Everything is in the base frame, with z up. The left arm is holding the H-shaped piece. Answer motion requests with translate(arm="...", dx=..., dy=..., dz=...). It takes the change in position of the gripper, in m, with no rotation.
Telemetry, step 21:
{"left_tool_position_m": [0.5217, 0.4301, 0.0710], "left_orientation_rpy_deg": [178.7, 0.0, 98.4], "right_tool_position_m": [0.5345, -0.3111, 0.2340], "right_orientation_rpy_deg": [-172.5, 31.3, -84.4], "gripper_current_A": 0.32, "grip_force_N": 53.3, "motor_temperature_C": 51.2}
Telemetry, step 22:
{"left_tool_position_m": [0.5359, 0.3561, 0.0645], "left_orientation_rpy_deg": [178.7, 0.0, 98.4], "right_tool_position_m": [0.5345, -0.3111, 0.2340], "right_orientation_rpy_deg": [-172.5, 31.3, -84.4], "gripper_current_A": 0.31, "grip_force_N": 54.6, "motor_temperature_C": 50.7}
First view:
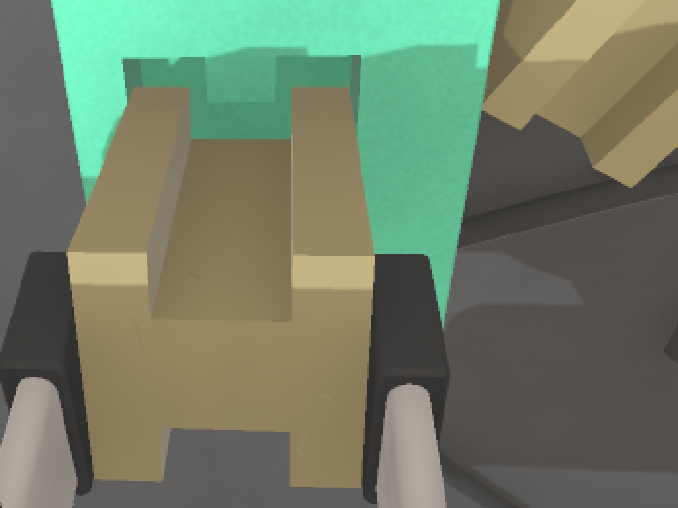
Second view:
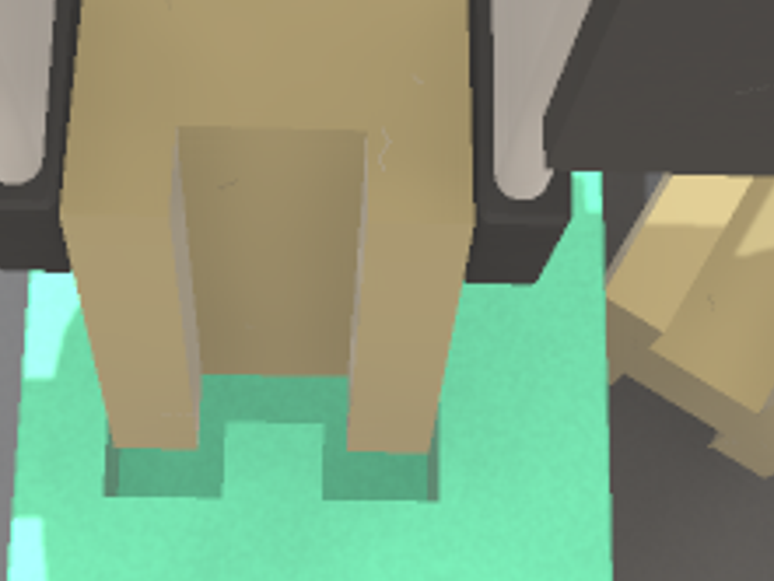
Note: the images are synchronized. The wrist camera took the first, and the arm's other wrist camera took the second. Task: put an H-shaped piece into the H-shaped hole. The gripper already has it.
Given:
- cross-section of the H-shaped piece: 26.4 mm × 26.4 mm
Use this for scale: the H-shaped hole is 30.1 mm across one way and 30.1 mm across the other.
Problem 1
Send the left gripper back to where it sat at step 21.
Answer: translate(arm="left", dx=-0.0142, dy=0.0740, dz=0.0065)
